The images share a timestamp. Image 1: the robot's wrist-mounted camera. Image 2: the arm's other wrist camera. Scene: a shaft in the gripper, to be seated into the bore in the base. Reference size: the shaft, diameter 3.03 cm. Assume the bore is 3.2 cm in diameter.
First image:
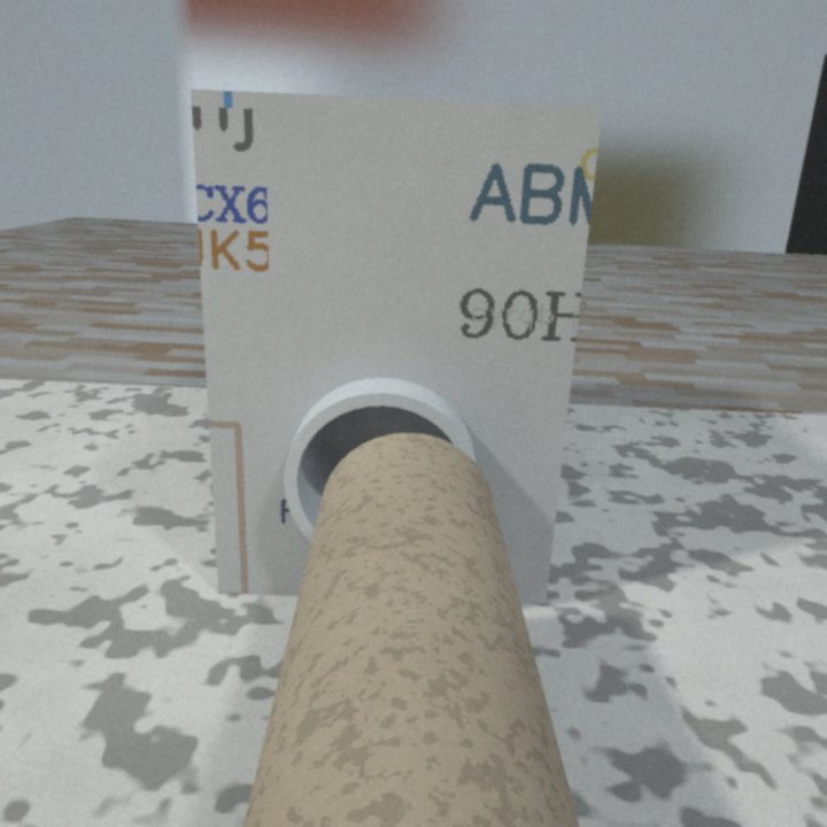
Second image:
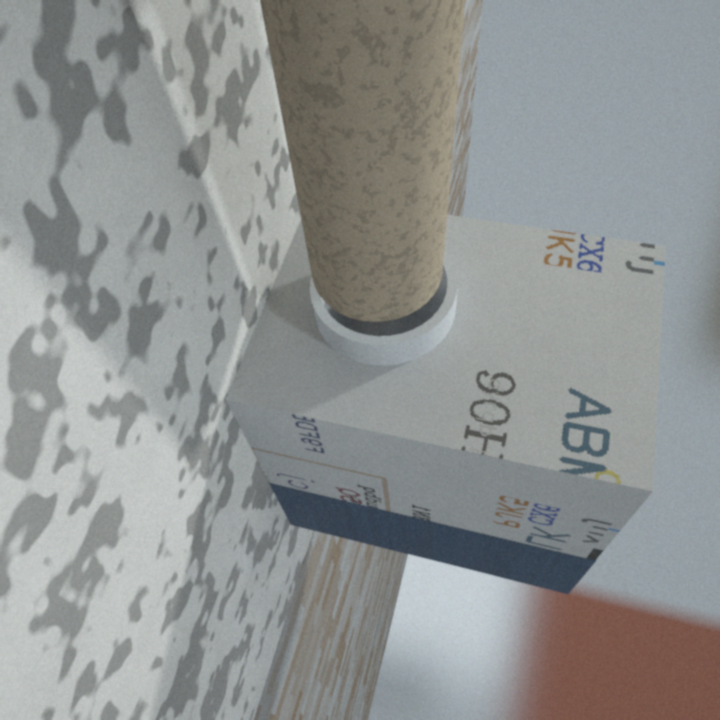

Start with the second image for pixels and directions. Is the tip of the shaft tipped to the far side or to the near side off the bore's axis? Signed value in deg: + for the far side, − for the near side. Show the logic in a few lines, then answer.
If it were straight, the shaft would be seen about 40° from end-on
It's seen about 39° from end-on
Its tail end leans 40 - 39 = 1° to the near side, so its tip points to the far side
Answer: 1
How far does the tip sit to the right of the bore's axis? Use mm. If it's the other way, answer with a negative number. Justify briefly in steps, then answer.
Tip at x=376, y=267, bore at x=383, y=283
Gap along the axis ≈ 12.3 mm
Pushed straight in, it lands at x=379, y=299
Its miss has a component of 4.9 px left
Scale that way ≈ 4.03 px/mm
Offset = 4.9 / 4.03 = 1.2 mm
Answer: -1.2
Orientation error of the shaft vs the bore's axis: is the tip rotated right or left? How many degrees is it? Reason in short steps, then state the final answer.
Tip at x=376, y=267
50 mm back along its center line: x=367, y=77
If it were straight, that would be at x=359, y=74
The difference has a component of 6.8 px right
At about 6.01 px/mm, that's 6.8 / 6.01 = 1.1 mm
Its tail end leans asin(1.1 / 50) = 1° that way, so its tip points left
Answer: Left, 1 degree
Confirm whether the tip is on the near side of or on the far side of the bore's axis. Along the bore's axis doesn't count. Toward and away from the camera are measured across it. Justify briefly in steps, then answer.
The second image: tip at x=376, y=267, bore at x=383, y=283
The first image: tip at x=407, y=514, bore at x=381, y=485
Let g be the gap along the axis, d the offset away from the second image's camera, and s the offset to the right in the second image
s ≈ -1.2 mm
In the second image it looks 3.8 mm out along the axis: 0.62 g + 0.78 d = 3.8
In the first image it looks 5.0 mm across the axis (right is positive): -0.93 d - 0.37 s = 5.0
Solving: g = 12.3 mm, d = -4.9 mm
Answer: Near side
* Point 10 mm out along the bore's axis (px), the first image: x=378, y=509
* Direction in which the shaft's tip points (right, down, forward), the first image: [-0.01, -0.31, 0.95]
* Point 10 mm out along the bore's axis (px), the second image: x=381, y=256
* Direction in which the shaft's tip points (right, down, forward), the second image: [0.05, 0.51, 0.86]
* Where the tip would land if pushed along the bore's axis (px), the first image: x=407, y=484
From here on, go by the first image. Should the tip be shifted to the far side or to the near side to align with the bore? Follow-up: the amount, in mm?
Far side, 0.5 mm
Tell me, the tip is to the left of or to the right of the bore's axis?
Right
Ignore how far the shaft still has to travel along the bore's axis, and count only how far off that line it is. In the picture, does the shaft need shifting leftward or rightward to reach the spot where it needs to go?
It needs shifting leftward.
